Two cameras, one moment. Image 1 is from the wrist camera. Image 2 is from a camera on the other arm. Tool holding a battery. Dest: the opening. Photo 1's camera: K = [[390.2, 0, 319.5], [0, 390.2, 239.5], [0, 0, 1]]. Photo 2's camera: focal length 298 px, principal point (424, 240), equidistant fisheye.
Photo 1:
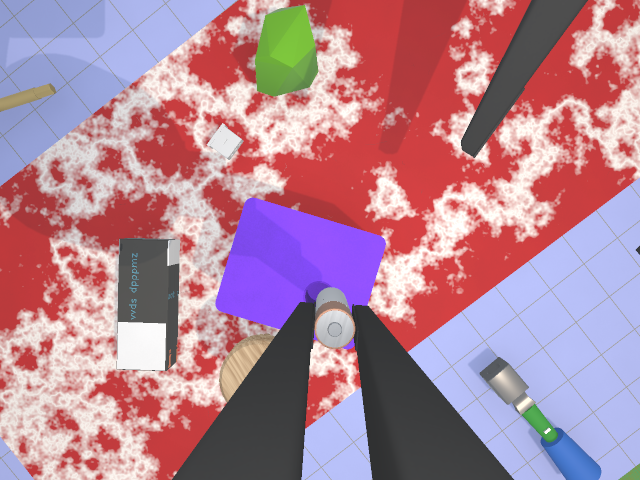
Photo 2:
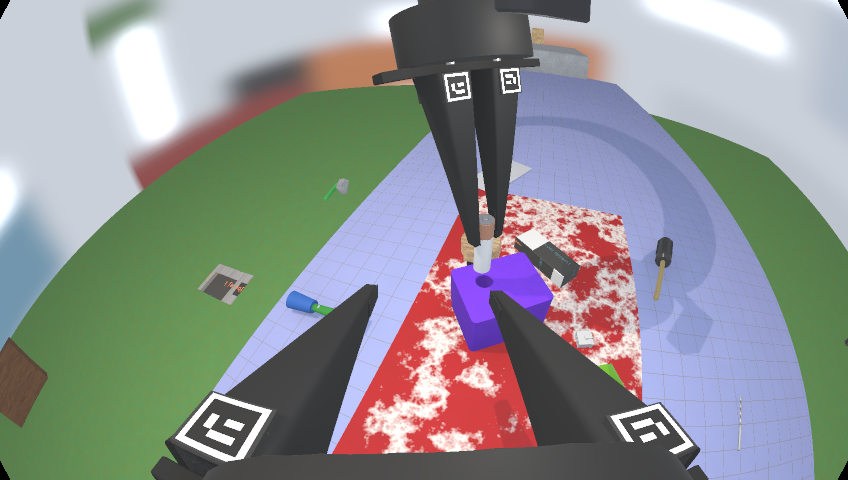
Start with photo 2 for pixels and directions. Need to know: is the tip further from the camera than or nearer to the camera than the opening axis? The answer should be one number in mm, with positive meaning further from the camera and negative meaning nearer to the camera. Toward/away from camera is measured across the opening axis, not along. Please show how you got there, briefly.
Tip at (481, 267), opening at (484, 280)
Gap along the axis ≈ 21.9 mm
Pushed straight in, it lands at (480, 284)
Its miss has a component of 4.2 px nearer to the camera
Scale that way ≈ 0.85 px/mm
Offset = 4.2 / 0.85 = 4.9 mm
Final answer: -4.9

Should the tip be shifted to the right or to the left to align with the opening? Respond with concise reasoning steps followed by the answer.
Tip at (481, 267), opening at (484, 280)
Gap along the axis ≈ 21.9 mm
Pushed straight in, it lands at (480, 284)
Its miss has a component of 3.7 px to the left
Scale that way ≈ 1.12 px/mm
Offset = 3.7 / 1.12 = 3.3 mm
Final answer: Right
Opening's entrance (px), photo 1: (319, 297)
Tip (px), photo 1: (331, 302)
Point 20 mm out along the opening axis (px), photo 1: (319, 304)
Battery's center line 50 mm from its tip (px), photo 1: (334, 329)
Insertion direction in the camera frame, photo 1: [0.00, -0.03, 1.00]
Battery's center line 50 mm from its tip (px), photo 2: (485, 219)
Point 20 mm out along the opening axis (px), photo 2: (485, 265)
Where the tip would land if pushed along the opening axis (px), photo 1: (330, 294)
